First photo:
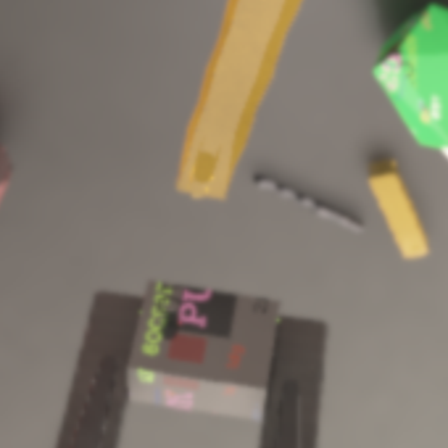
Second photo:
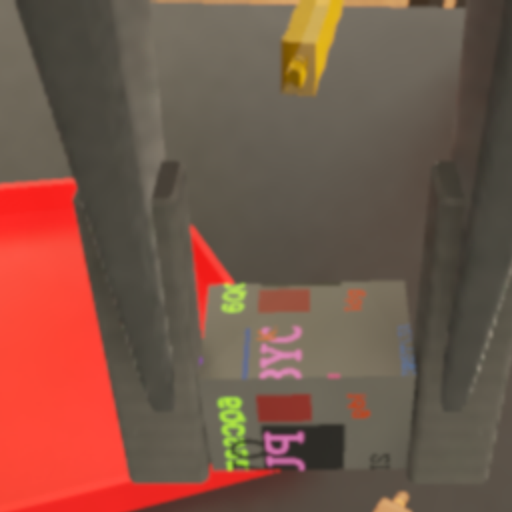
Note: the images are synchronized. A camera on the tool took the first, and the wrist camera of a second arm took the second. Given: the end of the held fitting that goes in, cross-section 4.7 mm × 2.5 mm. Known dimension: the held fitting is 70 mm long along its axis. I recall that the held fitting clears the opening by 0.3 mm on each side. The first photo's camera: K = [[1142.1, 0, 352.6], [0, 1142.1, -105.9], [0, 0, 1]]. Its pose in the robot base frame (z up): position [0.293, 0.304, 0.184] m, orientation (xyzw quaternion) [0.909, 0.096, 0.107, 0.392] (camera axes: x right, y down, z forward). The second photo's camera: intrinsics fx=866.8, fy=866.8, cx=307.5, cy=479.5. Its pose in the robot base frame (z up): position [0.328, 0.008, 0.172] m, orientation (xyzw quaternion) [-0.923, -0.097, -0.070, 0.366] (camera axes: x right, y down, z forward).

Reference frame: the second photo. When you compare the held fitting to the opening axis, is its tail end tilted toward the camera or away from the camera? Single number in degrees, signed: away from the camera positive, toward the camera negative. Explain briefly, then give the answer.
Tip at (294, 81)
30 mm back along its center line: (315, 21)
If it were straight, that would be at (295, 11)
The difference has a component of 7.3 px away from the camera
At about 5.23 px/mm, that's 7.3 / 5.23 = 1.4 mm
Its tail end leans asin(1.4 / 30) = 3° that way, so its tip points toward the camera
=> 3
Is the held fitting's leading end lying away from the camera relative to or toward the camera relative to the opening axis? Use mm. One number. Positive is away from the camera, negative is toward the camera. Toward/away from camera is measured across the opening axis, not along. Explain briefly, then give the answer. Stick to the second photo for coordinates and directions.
The second photo: tip at (294, 81), opening at (258, 335)
The first photo: tip at (198, 183), opening at (170, 325)
Let g be the gap along the axis, d the offset away from the second photo's camera, and s the offset to the right in the second photo
s ≈ 4.0 mm
In the second photo it looks 45.0 mm out along the axis: 0.65 g - 0.76 d + 0.02 s = 45.0
In the first photo it looks 17.9 mm out along the axis: 0.35 g + 0.93 d - 0.11 s = 17.9
Solving: g = 64.0 mm, d = -4.4 mm
=> -4.4
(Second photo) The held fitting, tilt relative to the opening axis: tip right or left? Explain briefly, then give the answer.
Tip at (294, 81)
30 mm back along its center line: (315, 21)
If it were straight, that would be at (295, 11)
The difference has a component of 21.1 px right
At about 4.96 px/mm, that's 21.1 / 4.96 = 4.3 mm
Its tail end leans asin(4.3 / 30) = 8° that way, so its tip points left
=> Left
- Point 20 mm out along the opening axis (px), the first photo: (171, 280)
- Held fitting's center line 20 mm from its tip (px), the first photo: (226, 104)
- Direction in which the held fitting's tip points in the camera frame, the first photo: [-0.27, 0.67, 0.70]
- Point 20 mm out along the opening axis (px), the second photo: (263, 247)
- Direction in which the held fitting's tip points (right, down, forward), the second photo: [-0.14, 0.72, -0.68]
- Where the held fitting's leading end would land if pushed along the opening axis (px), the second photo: (289, 311)
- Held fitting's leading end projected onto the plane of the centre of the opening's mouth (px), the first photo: (189, 350)
